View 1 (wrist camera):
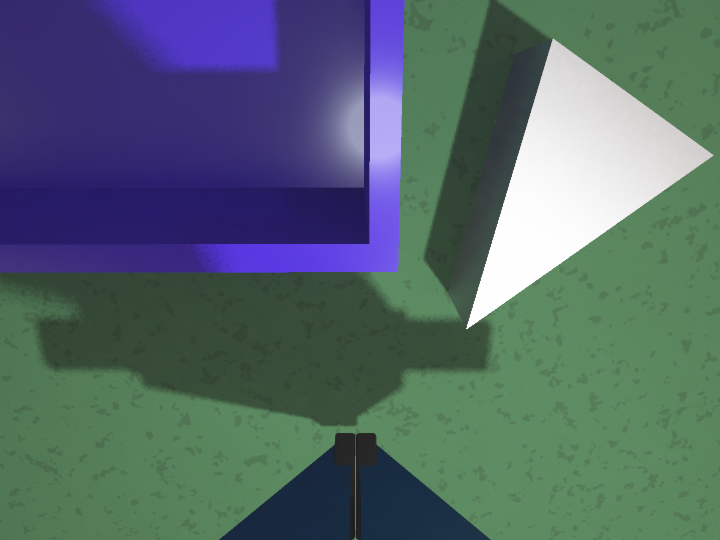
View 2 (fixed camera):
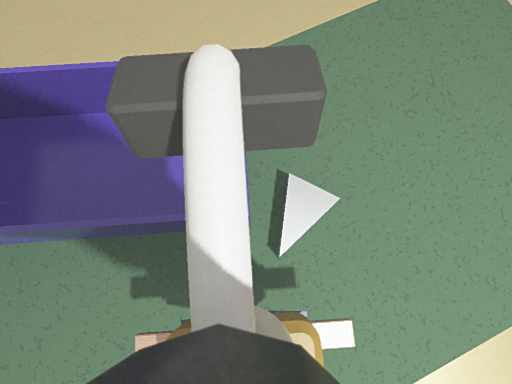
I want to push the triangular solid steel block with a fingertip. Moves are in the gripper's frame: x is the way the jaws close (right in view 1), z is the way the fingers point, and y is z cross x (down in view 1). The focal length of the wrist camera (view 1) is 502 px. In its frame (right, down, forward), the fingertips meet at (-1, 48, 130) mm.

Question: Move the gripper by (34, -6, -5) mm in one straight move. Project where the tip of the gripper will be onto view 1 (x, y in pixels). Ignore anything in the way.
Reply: (492, 445)

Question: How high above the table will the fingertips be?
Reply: 20 mm

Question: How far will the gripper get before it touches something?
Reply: All the way

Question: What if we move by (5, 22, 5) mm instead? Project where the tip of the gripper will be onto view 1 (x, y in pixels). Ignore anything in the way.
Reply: (372, 505)

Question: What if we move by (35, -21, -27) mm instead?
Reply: (532, 454)
